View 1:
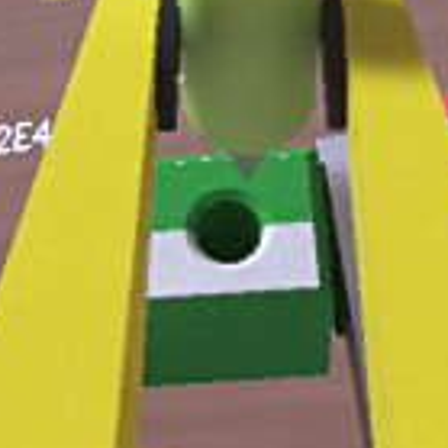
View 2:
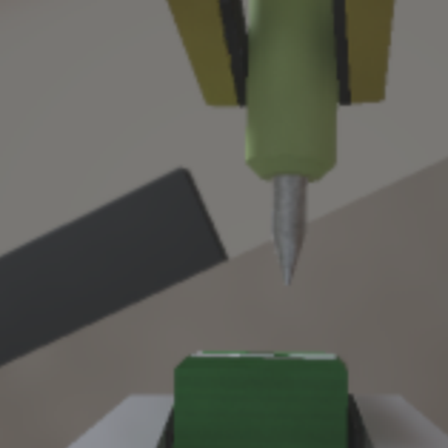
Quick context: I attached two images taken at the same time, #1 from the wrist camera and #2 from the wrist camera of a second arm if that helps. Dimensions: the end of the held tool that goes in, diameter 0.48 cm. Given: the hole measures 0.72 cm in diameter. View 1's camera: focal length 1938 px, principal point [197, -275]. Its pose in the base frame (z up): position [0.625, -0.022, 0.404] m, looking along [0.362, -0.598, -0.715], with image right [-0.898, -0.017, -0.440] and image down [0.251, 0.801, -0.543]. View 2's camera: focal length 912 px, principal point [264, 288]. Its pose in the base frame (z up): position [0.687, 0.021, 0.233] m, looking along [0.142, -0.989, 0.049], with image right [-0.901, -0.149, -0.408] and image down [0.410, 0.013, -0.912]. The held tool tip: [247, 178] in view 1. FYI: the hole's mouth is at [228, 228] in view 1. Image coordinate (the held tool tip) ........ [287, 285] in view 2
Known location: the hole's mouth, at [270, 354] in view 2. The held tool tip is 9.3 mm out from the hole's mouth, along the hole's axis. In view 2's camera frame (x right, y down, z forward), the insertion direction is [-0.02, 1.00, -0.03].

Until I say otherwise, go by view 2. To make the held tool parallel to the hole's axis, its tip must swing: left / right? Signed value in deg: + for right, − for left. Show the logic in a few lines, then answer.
Tip at [287, 285]
30 mm back along its center line: [293, 67]
If it were straight, that would be at [290, 65]
The difference has a component of 2.4 px right
At about 7.32 px/mm, that's 2.4 / 7.32 = 0.3 mm
Its rear end leans asin(0.3 / 30) = 1° that way, so its tip points left
So: 1

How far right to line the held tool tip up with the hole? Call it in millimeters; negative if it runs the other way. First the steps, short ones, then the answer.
Tip at [287, 285], hole at [270, 354]
Gap along the axis ≈ 9.3 mm
Pushed straight in, it lands at [286, 354]
Its miss has a component of 15.9 px right
Scale that way ≈ 7.42 px/mm
Offset = 15.9 / 7.42 = 2.1 mm
So: -2.1
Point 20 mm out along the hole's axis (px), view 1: [226, 137]
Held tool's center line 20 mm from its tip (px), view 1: [249, 76]
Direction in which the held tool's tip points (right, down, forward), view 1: [0.01, 0.65, 0.76]
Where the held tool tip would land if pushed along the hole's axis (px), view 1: [247, 218]
